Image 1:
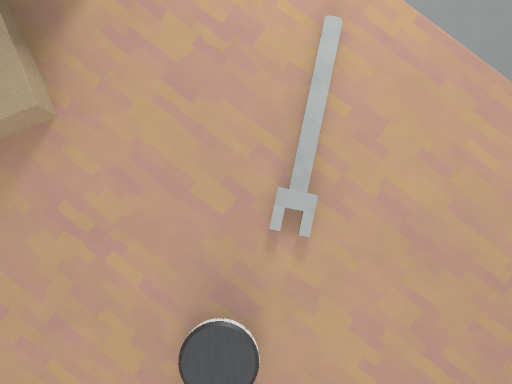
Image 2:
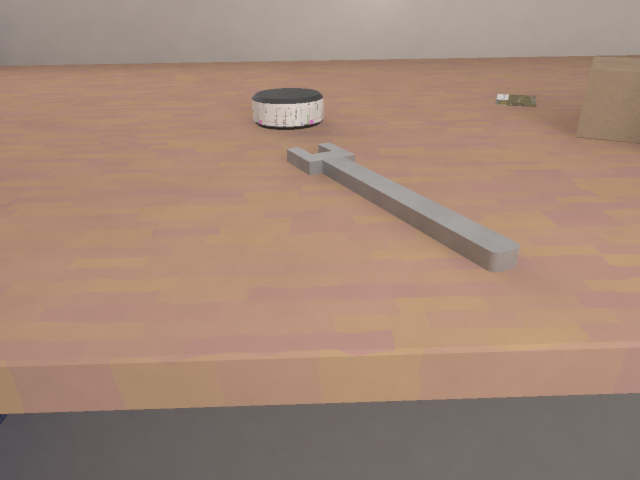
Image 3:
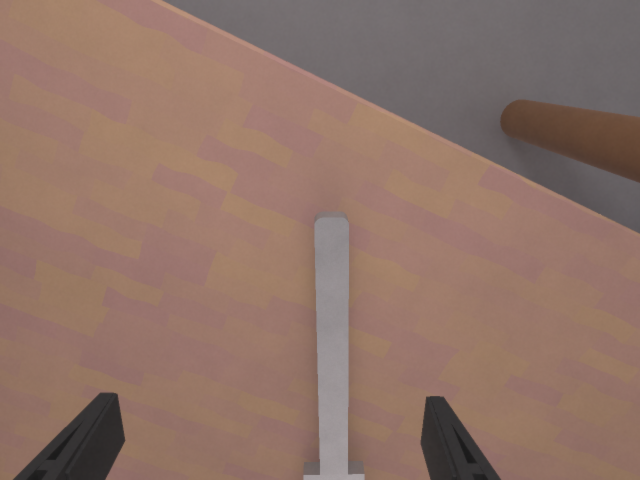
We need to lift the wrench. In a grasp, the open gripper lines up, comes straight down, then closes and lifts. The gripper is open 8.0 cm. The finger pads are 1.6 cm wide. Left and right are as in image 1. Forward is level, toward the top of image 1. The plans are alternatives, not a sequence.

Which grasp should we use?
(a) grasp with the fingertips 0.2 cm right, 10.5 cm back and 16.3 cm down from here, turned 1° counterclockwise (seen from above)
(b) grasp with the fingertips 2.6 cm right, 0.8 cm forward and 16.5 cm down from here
(a)
